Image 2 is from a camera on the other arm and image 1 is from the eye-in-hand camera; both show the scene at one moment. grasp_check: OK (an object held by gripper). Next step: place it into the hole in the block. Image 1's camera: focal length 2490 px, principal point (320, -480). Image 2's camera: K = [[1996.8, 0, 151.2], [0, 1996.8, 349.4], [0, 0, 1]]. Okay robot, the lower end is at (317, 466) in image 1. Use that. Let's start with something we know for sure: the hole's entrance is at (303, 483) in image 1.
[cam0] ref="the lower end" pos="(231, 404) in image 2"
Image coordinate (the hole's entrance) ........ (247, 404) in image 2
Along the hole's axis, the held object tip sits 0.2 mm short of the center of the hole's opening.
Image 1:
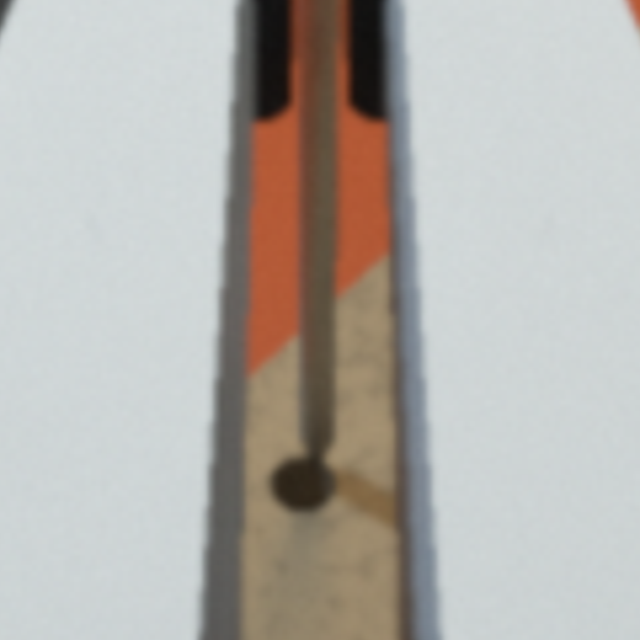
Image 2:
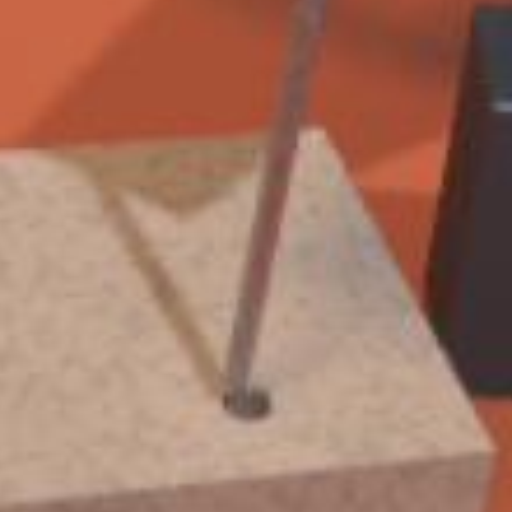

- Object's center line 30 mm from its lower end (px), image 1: (318, 156)
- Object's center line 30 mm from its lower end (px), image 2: (302, 46)
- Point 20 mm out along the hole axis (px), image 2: (273, 189)
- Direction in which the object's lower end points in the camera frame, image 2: [-0.14, 0.84, 0.52]
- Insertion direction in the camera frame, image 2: [-0.06, 0.78, 0.62]
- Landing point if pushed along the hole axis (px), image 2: (230, 406)
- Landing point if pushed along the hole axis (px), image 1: (317, 468)
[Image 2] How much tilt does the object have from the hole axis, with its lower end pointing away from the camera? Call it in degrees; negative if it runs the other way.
-7
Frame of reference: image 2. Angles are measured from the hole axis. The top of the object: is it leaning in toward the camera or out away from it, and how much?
Out away from the camera, 7 degrees
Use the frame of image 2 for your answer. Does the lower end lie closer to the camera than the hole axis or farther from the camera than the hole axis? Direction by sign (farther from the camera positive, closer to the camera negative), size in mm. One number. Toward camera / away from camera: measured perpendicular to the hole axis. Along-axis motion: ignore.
-0.5
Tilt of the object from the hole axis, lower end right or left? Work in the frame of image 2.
Left
